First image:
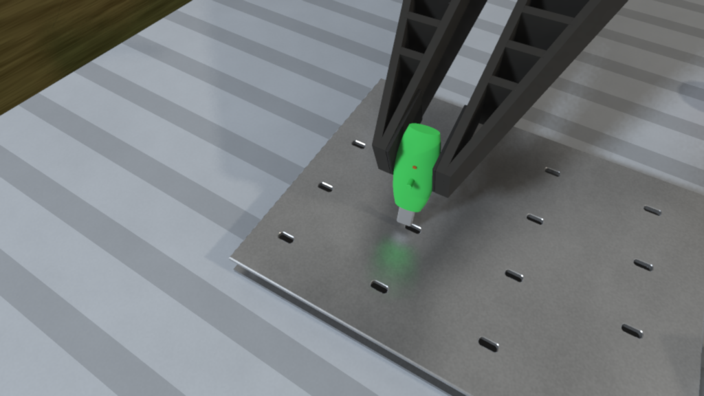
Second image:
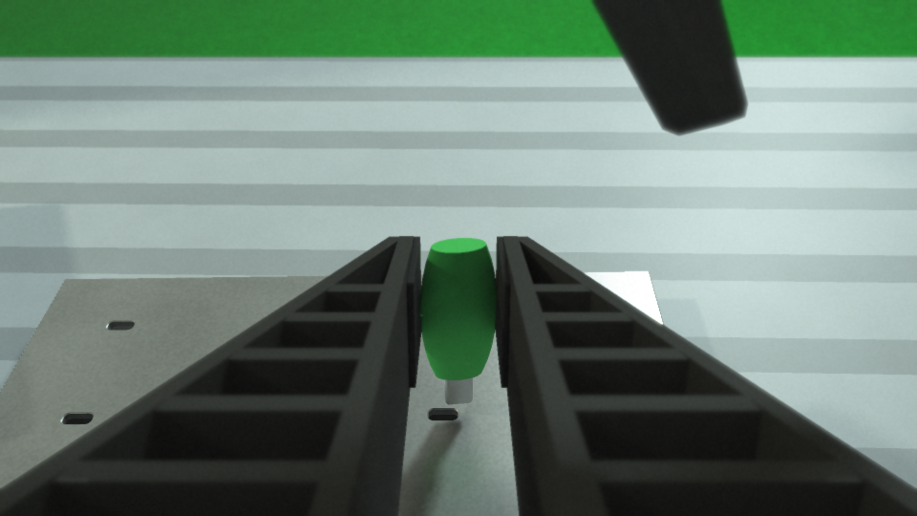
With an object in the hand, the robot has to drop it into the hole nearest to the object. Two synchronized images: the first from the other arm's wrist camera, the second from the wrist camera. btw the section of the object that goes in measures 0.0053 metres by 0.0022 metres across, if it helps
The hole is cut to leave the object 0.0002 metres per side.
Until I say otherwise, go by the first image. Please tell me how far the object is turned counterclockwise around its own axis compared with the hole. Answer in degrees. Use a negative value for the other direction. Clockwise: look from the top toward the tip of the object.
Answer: 6
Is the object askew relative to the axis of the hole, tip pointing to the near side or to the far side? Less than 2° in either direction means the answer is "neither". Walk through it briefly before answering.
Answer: If it were straight, the object would be seen about 35° from end-on
It's seen about 39° from end-on
Its top leans 39 - 35 = 4° to the far side, so its tip points to the near side
Final answer: near side
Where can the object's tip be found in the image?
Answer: [404, 221]
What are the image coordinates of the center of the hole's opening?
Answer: [413, 228]
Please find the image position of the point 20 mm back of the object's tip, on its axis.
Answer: [413, 181]
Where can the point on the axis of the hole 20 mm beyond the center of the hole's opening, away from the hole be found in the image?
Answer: [421, 192]
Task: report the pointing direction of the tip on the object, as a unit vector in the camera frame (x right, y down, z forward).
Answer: [-0.03, 0.66, 0.75]
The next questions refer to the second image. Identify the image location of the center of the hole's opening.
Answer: [443, 414]
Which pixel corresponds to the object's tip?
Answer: [458, 399]
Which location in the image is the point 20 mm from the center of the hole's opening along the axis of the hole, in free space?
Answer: [439, 343]
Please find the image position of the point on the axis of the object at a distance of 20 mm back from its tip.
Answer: [458, 331]
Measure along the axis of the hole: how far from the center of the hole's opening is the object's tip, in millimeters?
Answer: 3.1 mm
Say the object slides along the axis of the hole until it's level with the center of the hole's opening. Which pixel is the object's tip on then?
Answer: [458, 409]
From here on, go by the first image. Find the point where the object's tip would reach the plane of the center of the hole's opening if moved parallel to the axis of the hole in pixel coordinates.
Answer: [403, 226]
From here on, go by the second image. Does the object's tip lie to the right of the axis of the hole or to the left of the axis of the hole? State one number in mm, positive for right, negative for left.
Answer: 3.1
